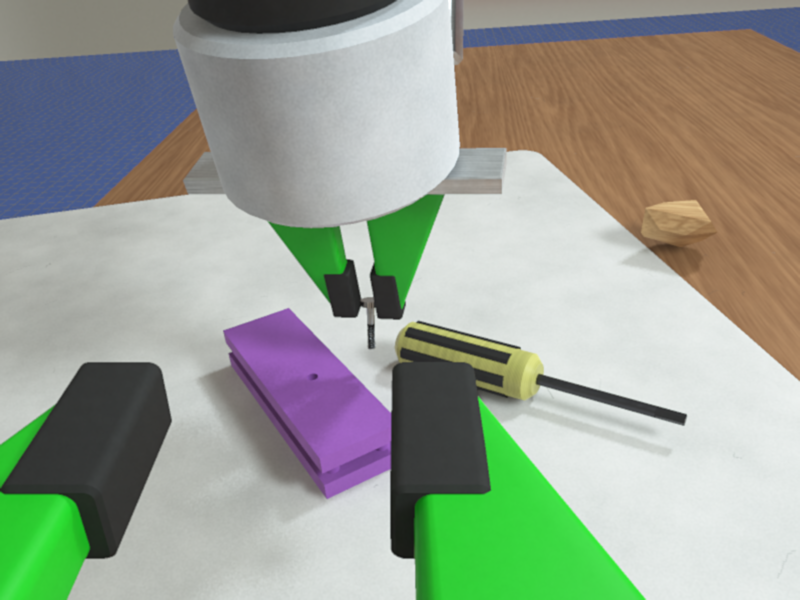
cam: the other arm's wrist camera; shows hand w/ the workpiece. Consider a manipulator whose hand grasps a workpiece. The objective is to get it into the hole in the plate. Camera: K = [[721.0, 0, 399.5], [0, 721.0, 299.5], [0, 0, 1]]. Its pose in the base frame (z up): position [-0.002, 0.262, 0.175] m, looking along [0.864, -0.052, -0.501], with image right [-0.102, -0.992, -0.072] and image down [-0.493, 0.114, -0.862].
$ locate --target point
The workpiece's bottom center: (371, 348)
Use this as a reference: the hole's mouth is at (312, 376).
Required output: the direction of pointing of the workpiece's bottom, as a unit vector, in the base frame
[-0.23, 0.08, -0.97]
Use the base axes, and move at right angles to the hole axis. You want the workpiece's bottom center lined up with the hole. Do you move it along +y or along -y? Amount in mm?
+y, 22.9 mm
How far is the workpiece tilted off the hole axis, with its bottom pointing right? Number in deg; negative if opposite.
-5
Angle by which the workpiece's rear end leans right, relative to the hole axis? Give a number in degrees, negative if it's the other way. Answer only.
+5
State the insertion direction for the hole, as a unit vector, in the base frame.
[0.00, 0.00, -1.00]
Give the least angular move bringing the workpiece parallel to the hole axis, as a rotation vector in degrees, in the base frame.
[-5, -13, 0]
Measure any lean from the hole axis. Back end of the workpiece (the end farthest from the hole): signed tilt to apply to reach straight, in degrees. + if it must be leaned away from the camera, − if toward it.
-13°
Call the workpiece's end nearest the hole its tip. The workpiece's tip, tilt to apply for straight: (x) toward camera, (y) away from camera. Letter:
y
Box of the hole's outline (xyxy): [306, 373, 318, 380]
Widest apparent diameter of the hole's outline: 12 px
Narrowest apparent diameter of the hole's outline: 7 px
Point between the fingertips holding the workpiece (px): (369, 310)
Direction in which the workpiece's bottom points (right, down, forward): [0.01, 0.96, 0.29]
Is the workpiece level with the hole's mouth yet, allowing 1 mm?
No
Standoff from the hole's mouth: 9.0 mm
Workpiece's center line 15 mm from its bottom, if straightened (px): (367, 313)
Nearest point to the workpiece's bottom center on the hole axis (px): (309, 357)
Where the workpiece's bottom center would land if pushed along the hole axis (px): (373, 368)
